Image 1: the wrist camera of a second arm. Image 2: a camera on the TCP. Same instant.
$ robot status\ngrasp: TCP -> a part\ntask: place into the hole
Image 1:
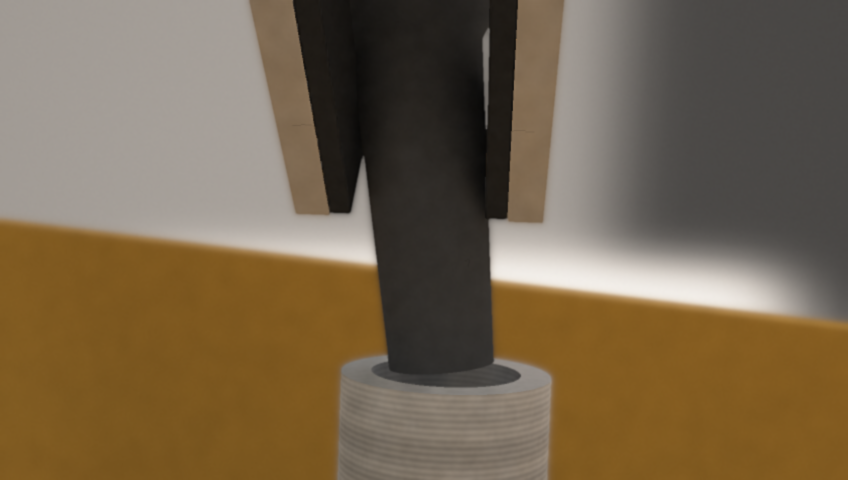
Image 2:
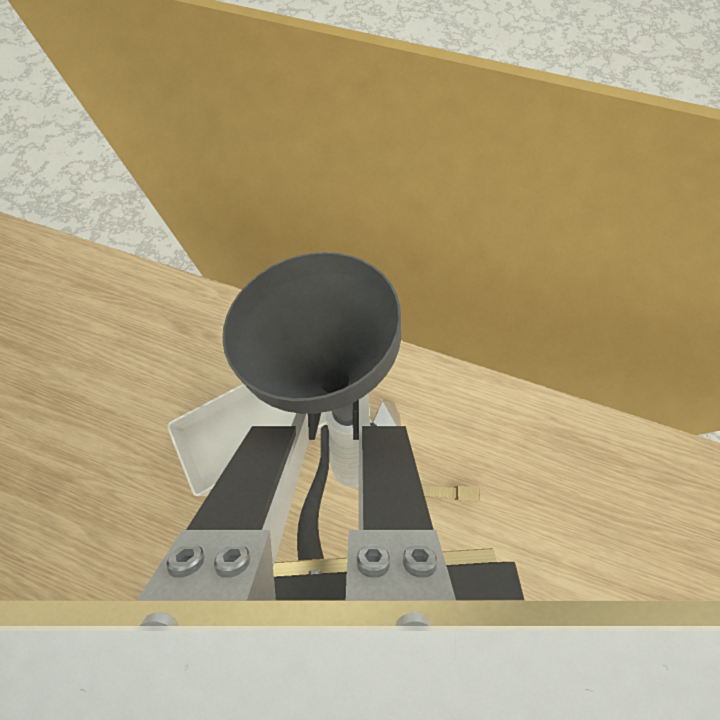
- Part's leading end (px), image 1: (441, 364)
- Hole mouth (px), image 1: (445, 371)
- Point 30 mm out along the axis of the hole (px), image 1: (456, 98)
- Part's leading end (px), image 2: (346, 410)
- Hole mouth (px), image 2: (347, 410)
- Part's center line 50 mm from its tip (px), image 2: (328, 362)
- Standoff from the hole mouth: 0.8 mm
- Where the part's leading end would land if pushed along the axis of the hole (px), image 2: (346, 410)
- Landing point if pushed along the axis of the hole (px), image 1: (441, 371)
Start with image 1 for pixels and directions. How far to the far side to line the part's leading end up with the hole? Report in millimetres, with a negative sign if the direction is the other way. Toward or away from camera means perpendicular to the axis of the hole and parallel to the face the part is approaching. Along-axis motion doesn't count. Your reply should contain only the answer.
+0.1
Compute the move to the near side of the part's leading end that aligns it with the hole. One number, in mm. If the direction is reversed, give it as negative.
-0.1
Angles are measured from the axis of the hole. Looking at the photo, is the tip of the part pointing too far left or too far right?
It's pointing too far right.
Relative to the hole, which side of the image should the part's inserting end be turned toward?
Left
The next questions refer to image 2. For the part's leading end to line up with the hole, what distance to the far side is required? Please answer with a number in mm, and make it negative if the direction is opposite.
0.0
